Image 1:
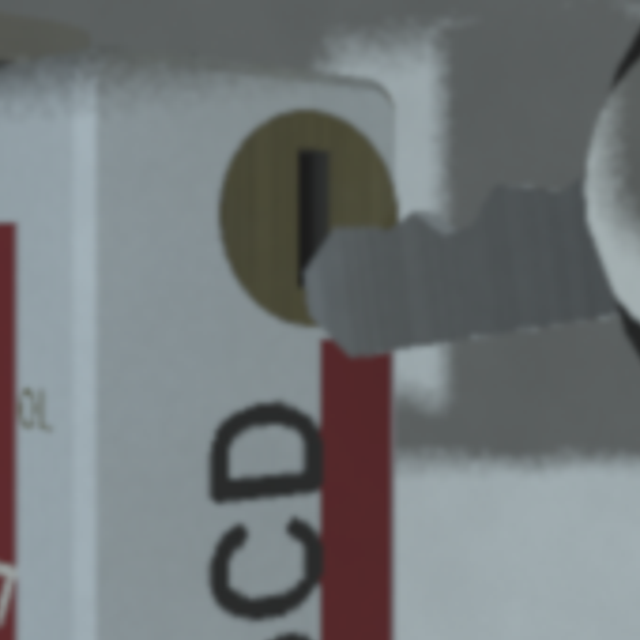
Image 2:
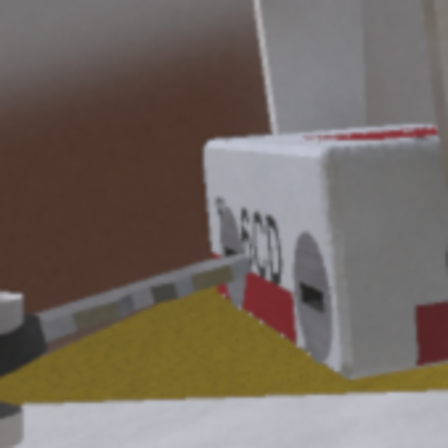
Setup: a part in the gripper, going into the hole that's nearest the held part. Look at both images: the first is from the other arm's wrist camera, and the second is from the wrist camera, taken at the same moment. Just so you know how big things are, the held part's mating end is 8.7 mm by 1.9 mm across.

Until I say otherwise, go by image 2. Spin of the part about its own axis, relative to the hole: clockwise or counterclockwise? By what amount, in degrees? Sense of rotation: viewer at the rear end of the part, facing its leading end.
2° counterclockwise

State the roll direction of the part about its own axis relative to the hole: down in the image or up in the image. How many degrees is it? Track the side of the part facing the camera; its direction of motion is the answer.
2° up

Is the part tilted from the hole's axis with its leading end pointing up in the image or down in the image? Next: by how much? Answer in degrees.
10° up

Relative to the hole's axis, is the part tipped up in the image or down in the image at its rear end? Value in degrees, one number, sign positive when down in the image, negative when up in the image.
10

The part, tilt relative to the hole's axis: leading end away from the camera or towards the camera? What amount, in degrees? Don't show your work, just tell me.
6° away

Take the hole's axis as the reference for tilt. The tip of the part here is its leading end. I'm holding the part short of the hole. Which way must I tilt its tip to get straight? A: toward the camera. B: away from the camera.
A

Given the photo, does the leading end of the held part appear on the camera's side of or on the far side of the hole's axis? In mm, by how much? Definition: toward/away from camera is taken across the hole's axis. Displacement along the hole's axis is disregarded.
4.4 mm to the far side

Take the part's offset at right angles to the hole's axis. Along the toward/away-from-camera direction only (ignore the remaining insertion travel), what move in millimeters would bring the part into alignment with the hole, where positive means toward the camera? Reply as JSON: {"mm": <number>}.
{"mm": 4.4}

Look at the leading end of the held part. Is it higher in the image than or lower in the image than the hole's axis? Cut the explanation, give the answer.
Higher

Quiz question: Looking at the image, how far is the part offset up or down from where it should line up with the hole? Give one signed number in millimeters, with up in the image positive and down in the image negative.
+4.8 mm
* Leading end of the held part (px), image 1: [317, 293]
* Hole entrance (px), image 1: [313, 218]
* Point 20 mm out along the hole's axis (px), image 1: [517, 207]
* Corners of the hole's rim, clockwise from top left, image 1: [297, 148], [328, 150], [328, 287], [297, 287]
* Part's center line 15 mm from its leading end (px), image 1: [503, 257]
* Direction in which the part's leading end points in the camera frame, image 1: [-0.84, 0.14, 0.52]
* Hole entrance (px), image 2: [312, 297]
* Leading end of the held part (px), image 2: [245, 262]
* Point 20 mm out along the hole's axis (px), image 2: [126, 322]
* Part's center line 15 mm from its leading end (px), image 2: [115, 304]
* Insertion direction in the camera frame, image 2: [0.92, -0.10, 0.38]
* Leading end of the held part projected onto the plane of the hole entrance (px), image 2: [296, 256]
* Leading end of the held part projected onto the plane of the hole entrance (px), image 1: [262, 293]

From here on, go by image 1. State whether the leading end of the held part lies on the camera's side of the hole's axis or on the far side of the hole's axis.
Camera's side
